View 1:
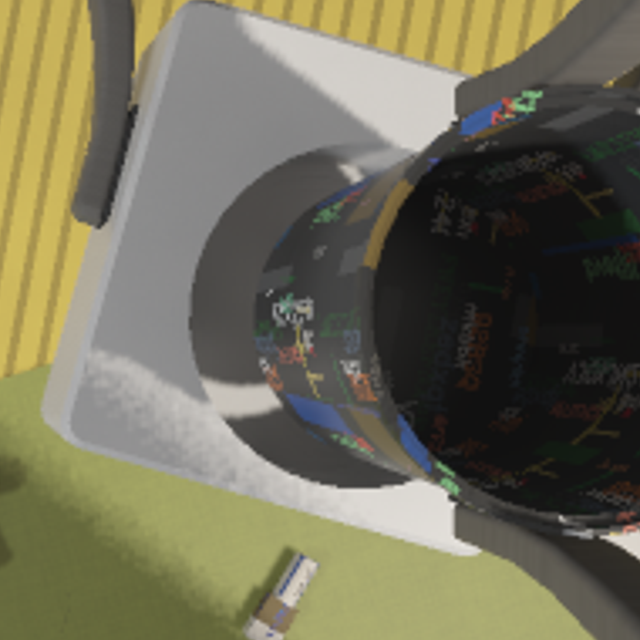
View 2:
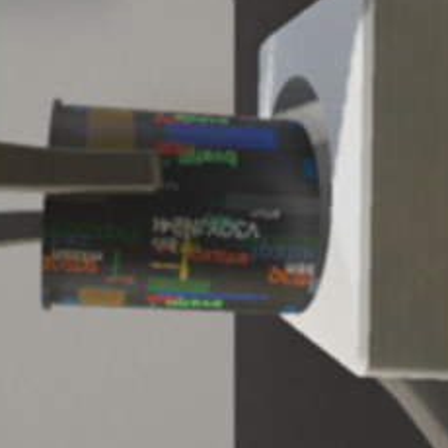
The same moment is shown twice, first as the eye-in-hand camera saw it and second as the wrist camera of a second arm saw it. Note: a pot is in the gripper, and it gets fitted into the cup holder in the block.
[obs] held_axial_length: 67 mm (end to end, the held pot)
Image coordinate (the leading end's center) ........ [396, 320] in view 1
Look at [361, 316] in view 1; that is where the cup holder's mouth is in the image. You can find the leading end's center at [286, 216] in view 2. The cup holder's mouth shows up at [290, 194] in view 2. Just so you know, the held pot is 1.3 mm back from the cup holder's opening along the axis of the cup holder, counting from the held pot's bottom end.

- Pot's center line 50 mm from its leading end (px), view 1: [523, 313]
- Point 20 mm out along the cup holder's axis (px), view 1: [405, 315]
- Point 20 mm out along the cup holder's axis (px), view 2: [218, 193]
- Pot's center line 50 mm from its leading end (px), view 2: [108, 206]
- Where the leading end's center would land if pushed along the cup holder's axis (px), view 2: [291, 216]
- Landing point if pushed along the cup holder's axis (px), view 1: [393, 320]
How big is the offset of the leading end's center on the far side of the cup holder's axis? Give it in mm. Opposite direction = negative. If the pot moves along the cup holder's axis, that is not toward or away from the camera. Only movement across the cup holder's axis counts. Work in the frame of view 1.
+6.1
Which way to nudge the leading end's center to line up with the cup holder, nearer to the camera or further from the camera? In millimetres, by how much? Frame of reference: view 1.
Nearer, 6.1 mm
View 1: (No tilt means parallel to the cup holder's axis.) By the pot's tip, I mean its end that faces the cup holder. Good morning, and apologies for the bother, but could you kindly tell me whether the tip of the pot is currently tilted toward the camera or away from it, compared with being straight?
Away
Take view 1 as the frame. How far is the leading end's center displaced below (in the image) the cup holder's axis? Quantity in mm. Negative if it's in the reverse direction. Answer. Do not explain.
+0.9
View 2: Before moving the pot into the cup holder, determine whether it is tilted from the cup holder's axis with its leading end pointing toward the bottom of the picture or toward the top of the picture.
Down
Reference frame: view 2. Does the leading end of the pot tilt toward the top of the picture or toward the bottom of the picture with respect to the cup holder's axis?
Down
